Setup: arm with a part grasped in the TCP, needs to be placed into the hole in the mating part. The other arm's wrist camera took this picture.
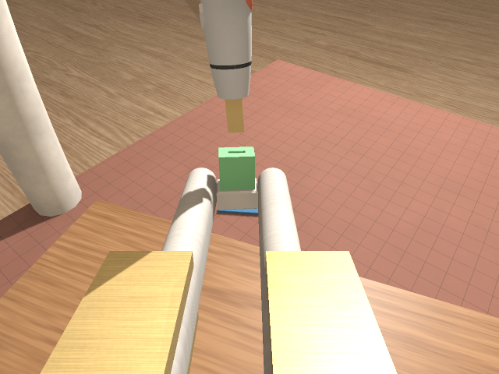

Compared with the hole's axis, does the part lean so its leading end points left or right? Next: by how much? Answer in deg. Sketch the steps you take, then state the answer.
Leading end at [236, 132]
30 mm back along its center line: [229, 48]
If it were straight, that would be at [234, 48]
The difference has a component of 5.3 px left
At about 2.99 px/mm, that's 5.3 / 2.99 = 1.8 mm
Its tail end leans asin(1.8 / 30) = 3° that way, so its leading end points right
=> 3° right
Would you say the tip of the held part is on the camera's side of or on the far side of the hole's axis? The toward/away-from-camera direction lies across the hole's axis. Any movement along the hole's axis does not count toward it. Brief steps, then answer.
Leading end at [236, 132], hole at [236, 151]
Gap along the axis ≈ 9.5 mm
Pushed straight in, it lands at [236, 154]
Its miss has a component of 2.9 px towards the camera
Scale that way ≈ 1.09 px/mm
Offset = 2.9 / 1.09 = 2.7 mm
=> camera's side
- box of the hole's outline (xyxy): [228, 150, 245, 152]
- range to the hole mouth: 14.2 cm
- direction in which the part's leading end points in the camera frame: [0.05, 0.86, 0.51]
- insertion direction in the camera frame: [0.00, 0.86, 0.50]
